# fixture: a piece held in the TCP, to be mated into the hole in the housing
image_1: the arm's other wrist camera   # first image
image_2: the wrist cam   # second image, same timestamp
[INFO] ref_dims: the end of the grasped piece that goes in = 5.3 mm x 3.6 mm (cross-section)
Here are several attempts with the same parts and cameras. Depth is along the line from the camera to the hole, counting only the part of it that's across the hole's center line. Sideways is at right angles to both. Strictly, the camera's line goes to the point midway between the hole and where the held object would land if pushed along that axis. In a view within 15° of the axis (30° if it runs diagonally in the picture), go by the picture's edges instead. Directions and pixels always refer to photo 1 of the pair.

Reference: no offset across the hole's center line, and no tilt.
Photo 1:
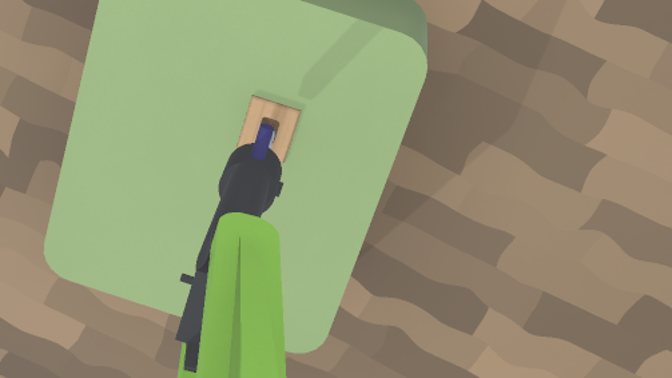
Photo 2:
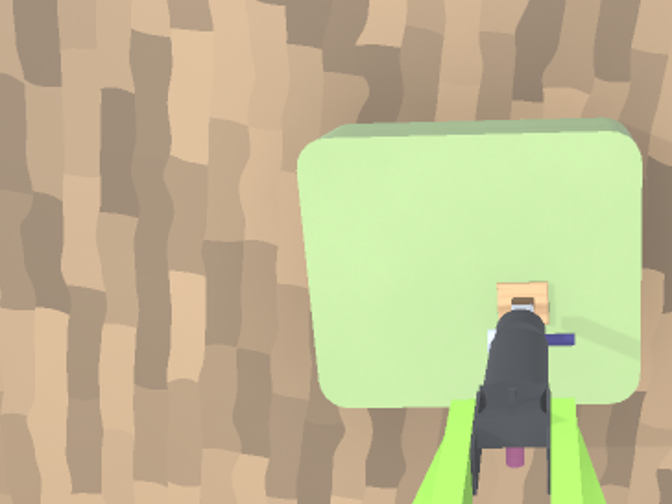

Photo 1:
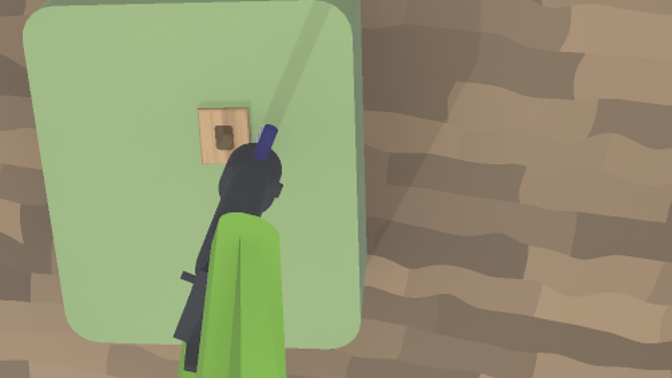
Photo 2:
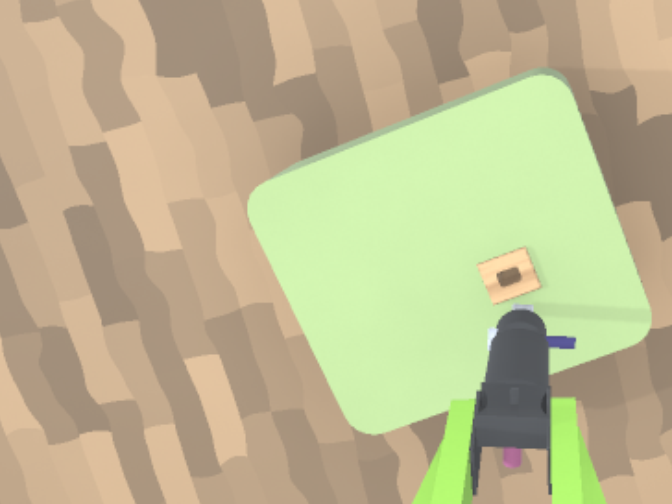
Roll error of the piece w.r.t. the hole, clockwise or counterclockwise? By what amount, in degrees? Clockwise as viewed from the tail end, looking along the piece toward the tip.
24 degrees clockwise

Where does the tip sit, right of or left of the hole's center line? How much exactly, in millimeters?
8 mm right

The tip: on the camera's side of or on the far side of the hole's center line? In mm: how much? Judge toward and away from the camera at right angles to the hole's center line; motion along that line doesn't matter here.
4 mm to the camera's side

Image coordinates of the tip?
[264, 139]

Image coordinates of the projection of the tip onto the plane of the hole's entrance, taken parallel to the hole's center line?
[265, 136]

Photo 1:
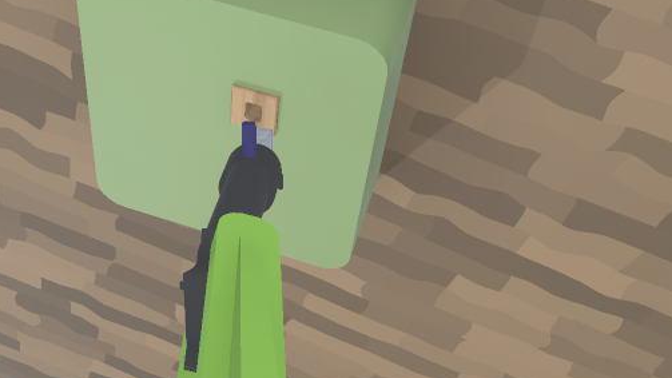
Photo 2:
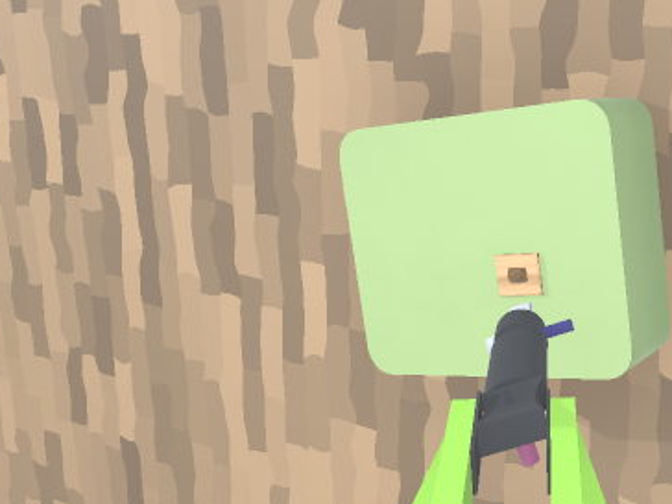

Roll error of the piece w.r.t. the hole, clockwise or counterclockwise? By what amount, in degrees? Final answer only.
10 degrees counterclockwise

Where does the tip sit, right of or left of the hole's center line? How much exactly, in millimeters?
5 mm right

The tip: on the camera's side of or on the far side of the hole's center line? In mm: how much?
9 mm to the camera's side

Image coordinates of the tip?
[264, 139]

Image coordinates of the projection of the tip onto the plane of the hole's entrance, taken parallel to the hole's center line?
[283, 97]
